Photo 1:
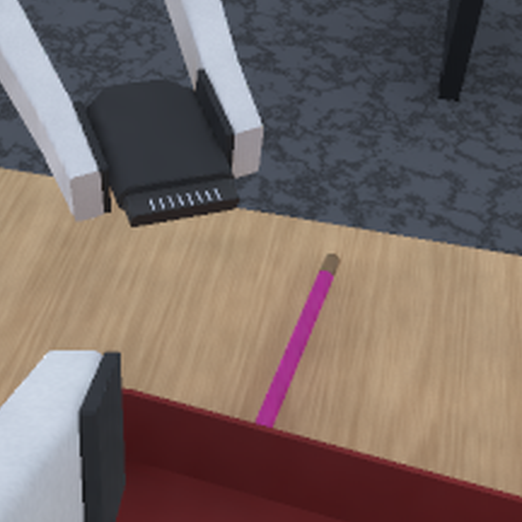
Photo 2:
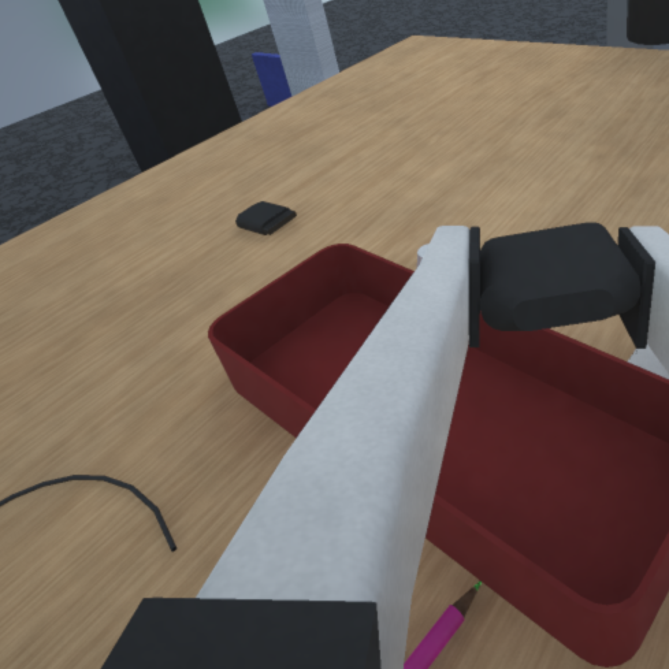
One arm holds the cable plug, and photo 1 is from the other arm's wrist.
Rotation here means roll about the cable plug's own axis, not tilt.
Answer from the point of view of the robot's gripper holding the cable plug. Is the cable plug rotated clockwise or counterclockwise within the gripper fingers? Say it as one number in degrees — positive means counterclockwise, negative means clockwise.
10

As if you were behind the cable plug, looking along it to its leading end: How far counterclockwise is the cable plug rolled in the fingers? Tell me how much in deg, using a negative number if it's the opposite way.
10

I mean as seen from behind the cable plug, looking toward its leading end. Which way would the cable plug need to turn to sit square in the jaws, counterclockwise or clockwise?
Clockwise

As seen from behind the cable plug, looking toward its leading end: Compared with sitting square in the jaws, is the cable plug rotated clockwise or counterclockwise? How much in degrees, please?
Counterclockwise, 10 degrees
